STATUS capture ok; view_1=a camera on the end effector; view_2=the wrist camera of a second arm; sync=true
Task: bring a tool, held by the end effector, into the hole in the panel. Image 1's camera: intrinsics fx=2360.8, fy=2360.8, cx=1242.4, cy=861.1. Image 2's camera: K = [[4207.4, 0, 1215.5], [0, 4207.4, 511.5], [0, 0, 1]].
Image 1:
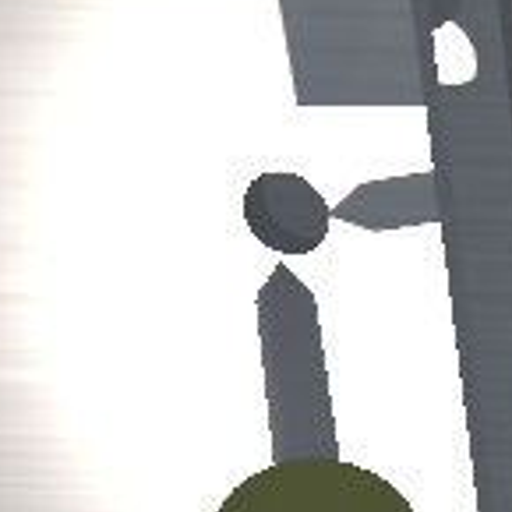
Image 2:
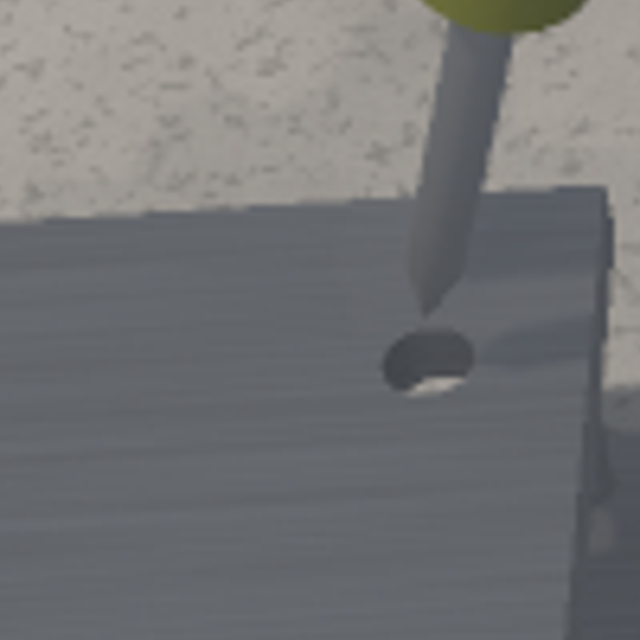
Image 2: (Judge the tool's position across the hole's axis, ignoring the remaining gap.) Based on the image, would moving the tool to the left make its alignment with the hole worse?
No
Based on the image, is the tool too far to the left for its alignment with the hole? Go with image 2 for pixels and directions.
No
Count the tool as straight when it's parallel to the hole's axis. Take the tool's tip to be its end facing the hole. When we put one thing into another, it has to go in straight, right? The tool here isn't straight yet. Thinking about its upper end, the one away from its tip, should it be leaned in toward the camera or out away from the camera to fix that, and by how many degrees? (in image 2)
Out away from the camera, 14.7 degrees.
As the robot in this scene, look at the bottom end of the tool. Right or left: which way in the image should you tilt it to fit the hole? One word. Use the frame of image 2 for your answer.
right
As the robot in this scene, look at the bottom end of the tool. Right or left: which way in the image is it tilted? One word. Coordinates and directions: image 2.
left
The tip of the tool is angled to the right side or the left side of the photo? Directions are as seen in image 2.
It is angled to the left side.
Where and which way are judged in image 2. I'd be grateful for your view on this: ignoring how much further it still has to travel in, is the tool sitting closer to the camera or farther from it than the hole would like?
closer
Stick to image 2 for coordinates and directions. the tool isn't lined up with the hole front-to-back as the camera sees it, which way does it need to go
back, away from the camera
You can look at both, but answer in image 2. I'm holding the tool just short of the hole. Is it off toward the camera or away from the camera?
It's off toward the camera.
